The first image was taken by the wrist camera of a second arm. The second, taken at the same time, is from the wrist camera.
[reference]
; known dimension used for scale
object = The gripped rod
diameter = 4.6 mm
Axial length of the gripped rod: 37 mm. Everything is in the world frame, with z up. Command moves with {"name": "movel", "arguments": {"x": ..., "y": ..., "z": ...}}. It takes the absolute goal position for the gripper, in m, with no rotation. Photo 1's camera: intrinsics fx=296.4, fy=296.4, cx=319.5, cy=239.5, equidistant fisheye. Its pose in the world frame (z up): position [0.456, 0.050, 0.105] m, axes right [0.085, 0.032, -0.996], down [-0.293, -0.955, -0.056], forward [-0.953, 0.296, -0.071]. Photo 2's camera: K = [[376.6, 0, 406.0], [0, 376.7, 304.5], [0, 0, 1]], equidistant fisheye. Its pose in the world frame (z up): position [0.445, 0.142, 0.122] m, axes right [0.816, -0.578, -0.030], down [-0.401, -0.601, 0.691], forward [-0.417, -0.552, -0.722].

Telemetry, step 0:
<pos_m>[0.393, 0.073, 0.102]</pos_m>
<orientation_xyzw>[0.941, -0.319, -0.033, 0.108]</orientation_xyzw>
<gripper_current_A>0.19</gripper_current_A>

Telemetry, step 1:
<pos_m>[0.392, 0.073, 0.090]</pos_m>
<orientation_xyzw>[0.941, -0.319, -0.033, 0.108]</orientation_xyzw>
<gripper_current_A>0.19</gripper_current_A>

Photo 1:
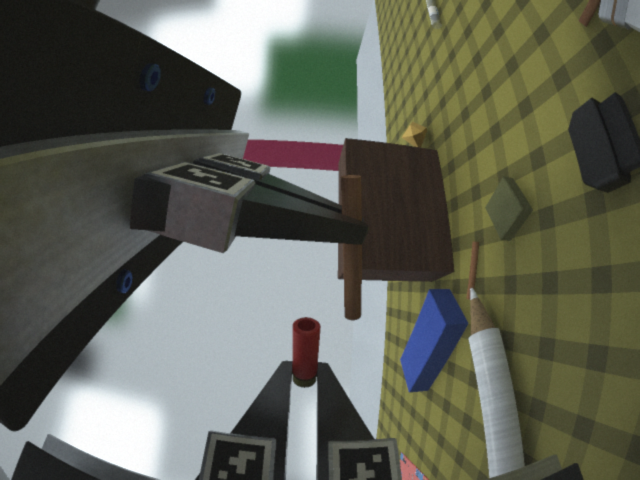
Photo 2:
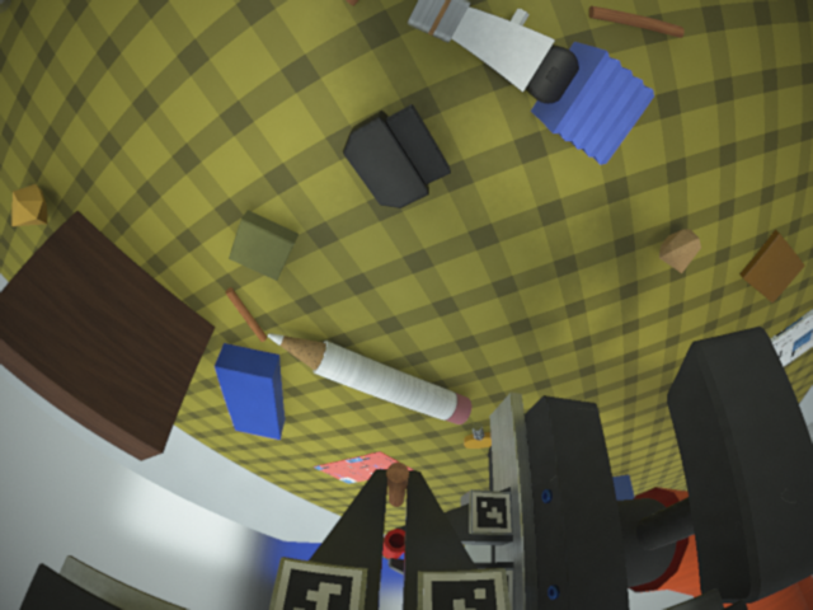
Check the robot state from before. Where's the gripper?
[0.392, 0.073, 0.090]
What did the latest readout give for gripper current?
0.19 A
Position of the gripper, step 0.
[0.393, 0.073, 0.102]
